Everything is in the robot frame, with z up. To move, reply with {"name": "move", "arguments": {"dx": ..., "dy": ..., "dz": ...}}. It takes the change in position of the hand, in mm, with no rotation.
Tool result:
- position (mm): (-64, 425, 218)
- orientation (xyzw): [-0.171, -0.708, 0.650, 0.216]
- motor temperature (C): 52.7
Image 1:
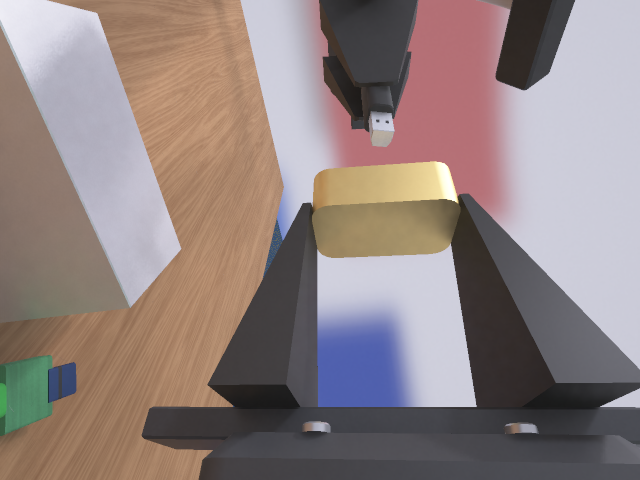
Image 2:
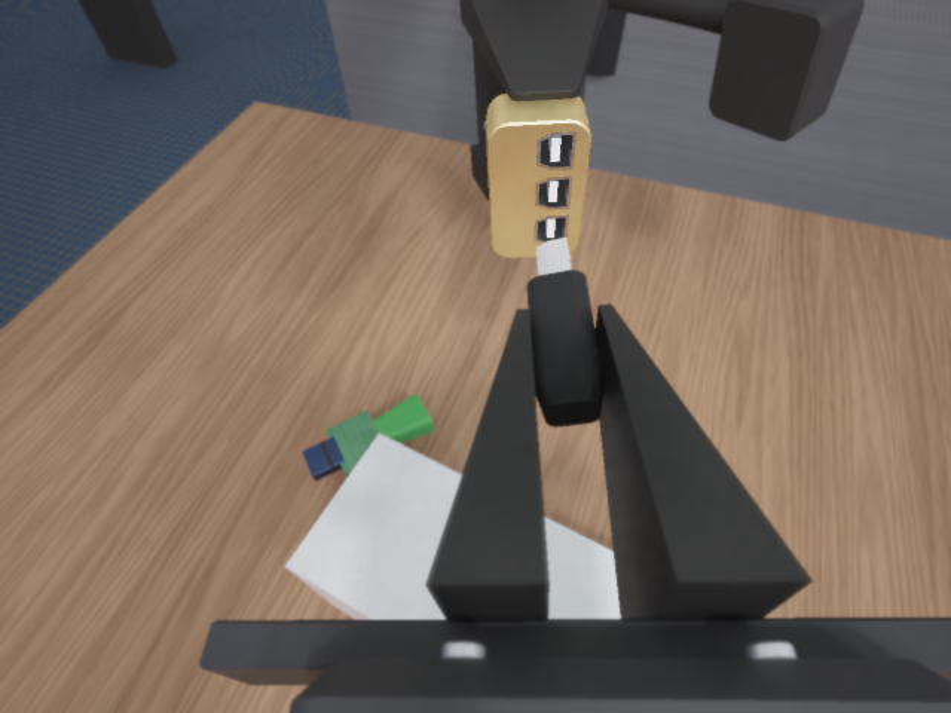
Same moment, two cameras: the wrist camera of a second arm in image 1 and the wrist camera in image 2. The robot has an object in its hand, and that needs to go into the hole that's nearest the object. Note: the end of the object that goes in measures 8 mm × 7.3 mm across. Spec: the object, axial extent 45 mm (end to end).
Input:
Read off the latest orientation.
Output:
[-0.171, -0.708, 0.650, 0.216]
